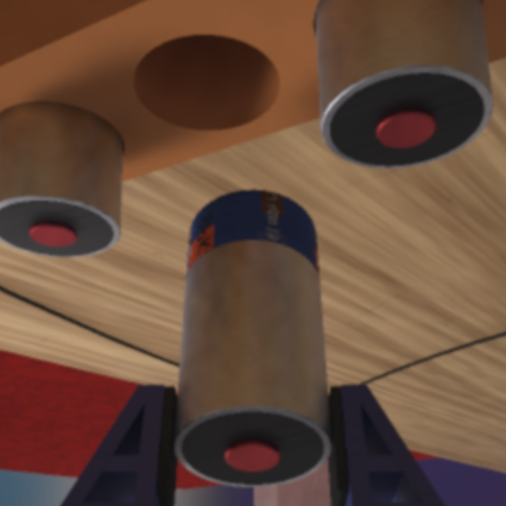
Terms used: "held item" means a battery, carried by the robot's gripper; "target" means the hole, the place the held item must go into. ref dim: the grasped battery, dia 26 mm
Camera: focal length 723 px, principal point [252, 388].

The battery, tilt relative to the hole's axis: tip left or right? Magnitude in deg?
Right, 2°

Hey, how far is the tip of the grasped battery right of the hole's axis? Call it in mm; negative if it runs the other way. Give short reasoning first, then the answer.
Tip at [252, 239], hole at [207, 87]
Gap along the axis ≈ 20.3 mm
Pushed straight in, it lands at [250, 151]
Its miss has a component of 42.4 px right
Scale that way ≈ 5.08 px/mm
Offset = 42.4 / 5.08 = 8.3 mm
Final answer: +8.3

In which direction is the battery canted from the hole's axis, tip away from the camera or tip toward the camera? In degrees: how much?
Away, 21°

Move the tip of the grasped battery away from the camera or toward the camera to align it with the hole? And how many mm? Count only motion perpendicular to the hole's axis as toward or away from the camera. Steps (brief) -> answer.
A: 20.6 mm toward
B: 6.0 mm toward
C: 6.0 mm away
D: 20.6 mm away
Tip at [252, 239], hole at [207, 87]
Gap along the axis ≈ 20.3 mm
Pushed straight in, it lands at [250, 151]
Its miss has a component of 63.8 px away from the camera
Scale that way ≈ 3.09 px/mm
Offset = 63.8 / 3.09 = 20.6 mm
Final answer: A
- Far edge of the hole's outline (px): [210, 130]
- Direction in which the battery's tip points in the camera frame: [0.00, -0.82, 0.58]
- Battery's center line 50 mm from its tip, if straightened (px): [258, 484]
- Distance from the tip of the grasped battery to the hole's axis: 22.3 mm
